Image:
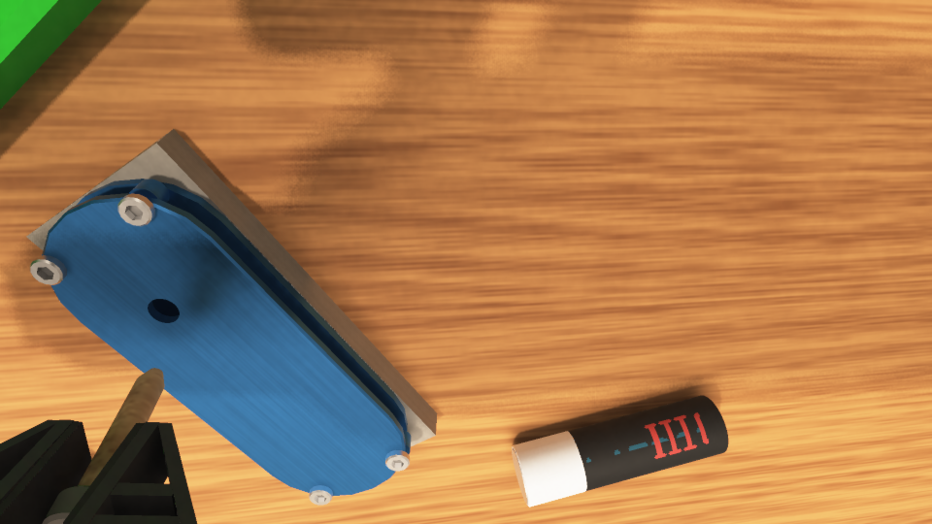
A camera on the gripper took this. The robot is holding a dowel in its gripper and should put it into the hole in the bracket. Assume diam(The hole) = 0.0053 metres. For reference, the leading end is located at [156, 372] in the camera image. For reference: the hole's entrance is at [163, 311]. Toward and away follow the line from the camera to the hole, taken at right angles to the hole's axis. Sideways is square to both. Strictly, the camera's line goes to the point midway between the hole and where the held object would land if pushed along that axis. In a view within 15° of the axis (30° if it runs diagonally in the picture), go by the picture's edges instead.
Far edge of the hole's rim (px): [157, 320]
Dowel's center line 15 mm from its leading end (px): [118, 444]
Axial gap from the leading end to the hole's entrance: 8.2 mm
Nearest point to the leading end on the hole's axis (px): [142, 341]
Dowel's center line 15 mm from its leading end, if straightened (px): [112, 443]
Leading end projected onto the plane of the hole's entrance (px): [175, 341]
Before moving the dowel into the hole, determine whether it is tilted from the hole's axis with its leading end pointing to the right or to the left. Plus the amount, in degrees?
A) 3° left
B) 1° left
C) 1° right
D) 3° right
A
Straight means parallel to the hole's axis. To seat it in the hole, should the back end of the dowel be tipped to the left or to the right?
left
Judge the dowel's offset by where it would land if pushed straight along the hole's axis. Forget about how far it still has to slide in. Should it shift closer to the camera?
Yes
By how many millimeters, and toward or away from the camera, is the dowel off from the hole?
5.3 mm away from the camera.
